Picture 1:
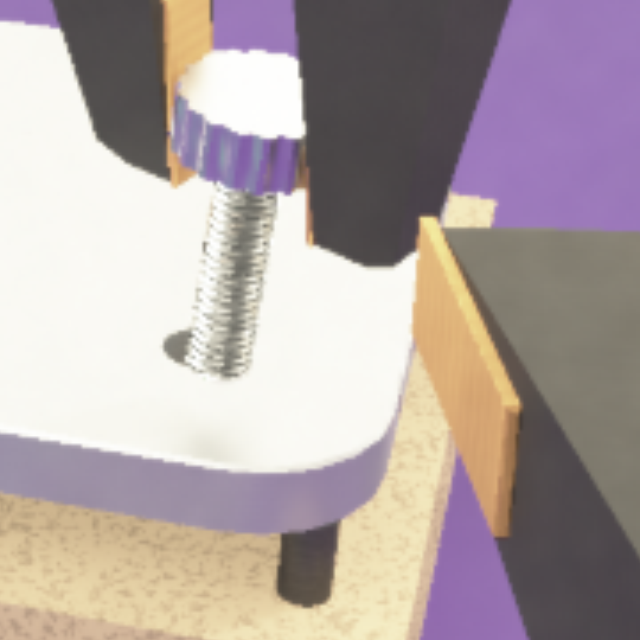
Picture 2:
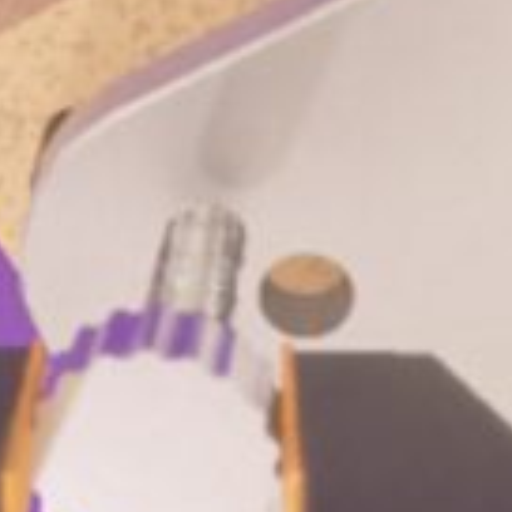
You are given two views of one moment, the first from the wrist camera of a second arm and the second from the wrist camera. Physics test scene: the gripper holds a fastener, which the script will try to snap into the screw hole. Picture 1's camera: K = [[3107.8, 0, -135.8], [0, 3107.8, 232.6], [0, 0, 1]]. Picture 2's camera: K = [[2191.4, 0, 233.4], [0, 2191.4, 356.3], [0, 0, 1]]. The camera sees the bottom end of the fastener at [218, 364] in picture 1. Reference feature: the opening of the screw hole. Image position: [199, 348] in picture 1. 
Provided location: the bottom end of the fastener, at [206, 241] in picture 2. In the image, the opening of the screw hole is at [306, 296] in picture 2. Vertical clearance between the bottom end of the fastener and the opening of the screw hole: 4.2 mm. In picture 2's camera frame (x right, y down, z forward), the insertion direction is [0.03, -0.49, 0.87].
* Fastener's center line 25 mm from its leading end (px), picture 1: [258, 121]
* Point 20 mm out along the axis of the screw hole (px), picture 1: [217, 156]
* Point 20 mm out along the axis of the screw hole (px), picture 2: [305, 449]
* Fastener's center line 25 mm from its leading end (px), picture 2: [157, 439]
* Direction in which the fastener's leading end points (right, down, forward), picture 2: [0.10, -0.49, 0.86]
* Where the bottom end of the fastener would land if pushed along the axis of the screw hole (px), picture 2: [209, 213]
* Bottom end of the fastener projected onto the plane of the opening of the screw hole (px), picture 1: [214, 404]
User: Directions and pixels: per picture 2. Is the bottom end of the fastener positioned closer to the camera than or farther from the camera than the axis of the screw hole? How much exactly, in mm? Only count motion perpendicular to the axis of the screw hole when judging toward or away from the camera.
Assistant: Closer, 6.1 mm
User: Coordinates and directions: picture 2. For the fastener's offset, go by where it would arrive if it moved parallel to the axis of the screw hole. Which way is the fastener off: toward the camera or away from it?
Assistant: Toward the camera, 6.1 mm.
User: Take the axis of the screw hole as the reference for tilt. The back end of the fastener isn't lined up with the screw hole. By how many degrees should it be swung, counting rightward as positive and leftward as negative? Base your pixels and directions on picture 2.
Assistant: +3.9°
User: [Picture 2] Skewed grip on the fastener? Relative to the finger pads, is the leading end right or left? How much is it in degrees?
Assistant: Right, 5.6°
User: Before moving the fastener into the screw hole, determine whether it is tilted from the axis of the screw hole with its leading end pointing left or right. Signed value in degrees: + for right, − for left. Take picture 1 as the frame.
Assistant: -3.3
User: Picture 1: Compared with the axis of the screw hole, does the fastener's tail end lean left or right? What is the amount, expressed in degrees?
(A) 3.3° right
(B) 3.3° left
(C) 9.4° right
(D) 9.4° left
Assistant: A
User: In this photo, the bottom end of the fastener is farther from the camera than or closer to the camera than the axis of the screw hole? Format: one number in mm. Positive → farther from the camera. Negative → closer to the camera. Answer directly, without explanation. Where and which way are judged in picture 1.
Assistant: -9.0
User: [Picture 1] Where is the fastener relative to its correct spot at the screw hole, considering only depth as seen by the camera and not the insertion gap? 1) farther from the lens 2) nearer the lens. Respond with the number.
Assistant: 2
